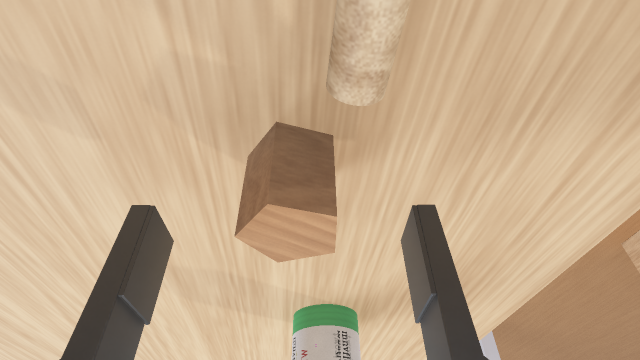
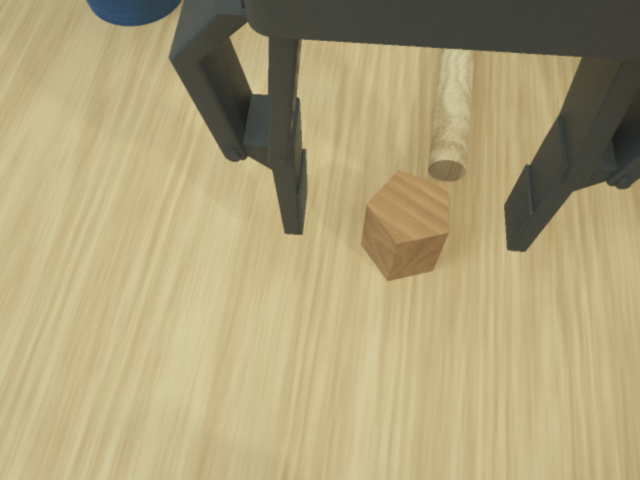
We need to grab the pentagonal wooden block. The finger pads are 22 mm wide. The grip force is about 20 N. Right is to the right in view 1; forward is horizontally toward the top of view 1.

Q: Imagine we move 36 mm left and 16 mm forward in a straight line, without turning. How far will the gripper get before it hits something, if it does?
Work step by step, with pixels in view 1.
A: Path of the gripper's tip: (286, 223) to (171, 196)
Height above the table: 31 mm to 31 mm
After 28 mm, a finger hits the pentagonal wooden block at (335, 240).
Answer: About 28 mm
